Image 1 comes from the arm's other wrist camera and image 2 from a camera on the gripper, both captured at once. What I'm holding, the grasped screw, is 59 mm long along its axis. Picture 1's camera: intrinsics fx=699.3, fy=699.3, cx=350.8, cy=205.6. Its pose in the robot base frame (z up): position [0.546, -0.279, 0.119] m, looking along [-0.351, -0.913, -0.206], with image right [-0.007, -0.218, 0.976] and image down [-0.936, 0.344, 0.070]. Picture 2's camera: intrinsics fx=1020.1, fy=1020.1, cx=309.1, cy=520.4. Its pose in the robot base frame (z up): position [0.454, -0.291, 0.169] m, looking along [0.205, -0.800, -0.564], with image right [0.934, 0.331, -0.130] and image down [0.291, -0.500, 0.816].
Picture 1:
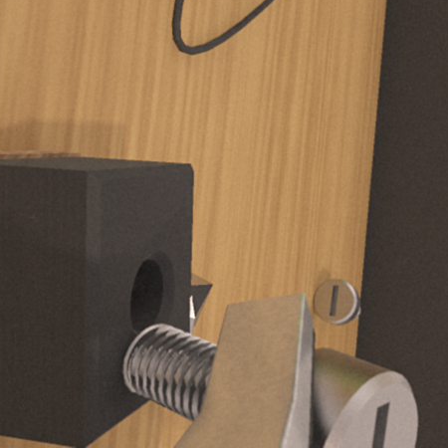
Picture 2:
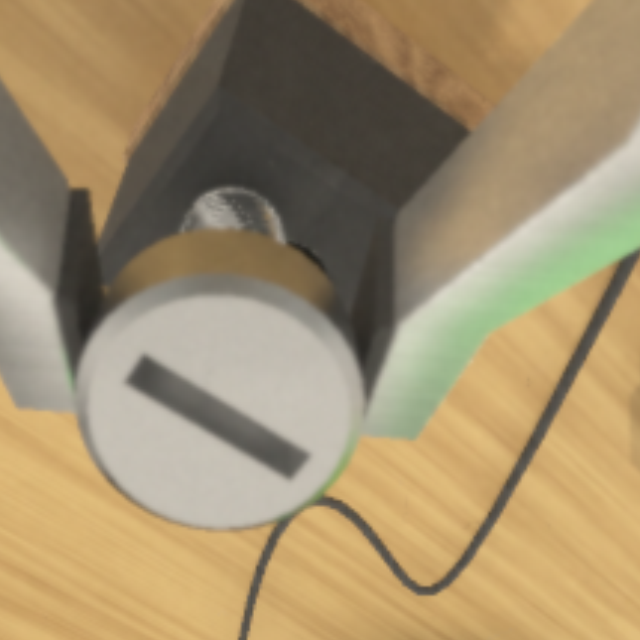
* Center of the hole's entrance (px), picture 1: [153, 296]
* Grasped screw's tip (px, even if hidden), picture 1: [151, 357]
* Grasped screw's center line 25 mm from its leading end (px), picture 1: [232, 395]
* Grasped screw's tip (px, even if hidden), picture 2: [233, 237]
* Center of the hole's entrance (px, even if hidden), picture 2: [276, 287]
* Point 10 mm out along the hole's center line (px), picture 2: [267, 330]
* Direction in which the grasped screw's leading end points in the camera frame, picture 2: [-0.04, -0.55, 0.83]
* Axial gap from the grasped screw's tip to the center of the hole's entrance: 3.1 mm
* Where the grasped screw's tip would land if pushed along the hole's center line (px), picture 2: [236, 224]
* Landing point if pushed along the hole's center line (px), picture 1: [138, 355]

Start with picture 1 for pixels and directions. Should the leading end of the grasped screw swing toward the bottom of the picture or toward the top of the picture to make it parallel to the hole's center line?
Down

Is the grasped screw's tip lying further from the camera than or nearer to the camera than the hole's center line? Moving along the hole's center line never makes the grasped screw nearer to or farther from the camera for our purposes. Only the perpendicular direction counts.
Nearer

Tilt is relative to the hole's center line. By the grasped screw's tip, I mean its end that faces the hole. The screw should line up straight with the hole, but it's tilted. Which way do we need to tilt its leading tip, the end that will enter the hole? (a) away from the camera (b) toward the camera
b

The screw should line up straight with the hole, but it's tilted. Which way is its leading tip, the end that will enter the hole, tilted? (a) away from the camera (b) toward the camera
a

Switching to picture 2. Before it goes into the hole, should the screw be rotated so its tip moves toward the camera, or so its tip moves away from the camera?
It should be rotated so its tip moves toward the camera.
